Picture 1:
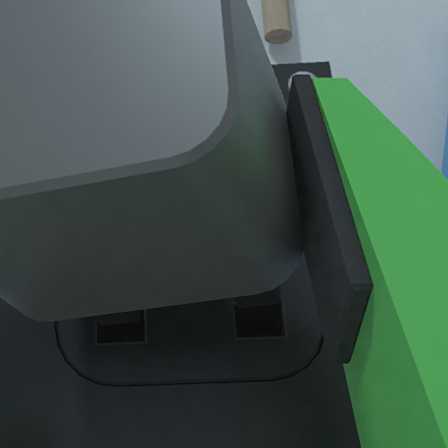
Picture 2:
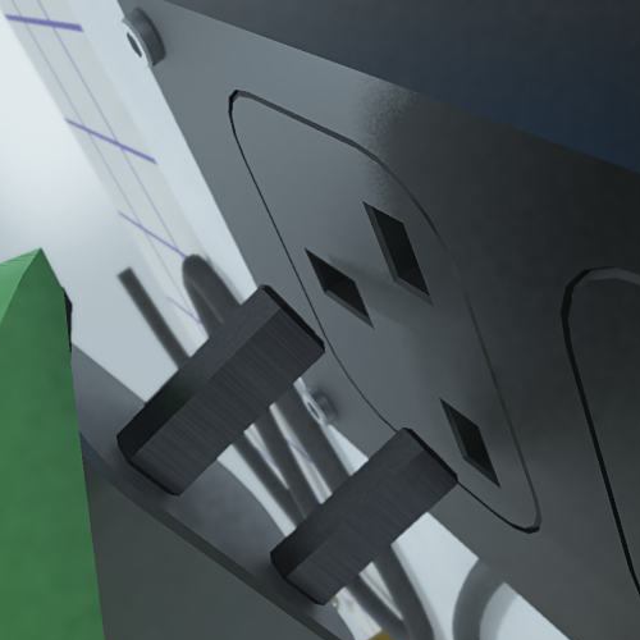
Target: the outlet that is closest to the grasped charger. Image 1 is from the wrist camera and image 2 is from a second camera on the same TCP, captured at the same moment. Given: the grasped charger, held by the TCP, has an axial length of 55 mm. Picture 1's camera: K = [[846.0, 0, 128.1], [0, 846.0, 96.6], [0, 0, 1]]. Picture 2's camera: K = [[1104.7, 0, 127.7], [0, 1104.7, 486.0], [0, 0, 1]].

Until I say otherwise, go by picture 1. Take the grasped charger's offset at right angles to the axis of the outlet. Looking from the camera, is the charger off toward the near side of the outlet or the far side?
Far side

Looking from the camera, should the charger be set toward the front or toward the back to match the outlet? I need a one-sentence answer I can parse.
It should be set toward the front.

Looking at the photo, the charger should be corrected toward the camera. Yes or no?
Yes

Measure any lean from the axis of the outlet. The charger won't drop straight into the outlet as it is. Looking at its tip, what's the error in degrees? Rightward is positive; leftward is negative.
+17°

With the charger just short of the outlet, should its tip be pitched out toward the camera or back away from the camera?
Back away from the camera

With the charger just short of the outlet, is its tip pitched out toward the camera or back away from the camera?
Out toward the camera
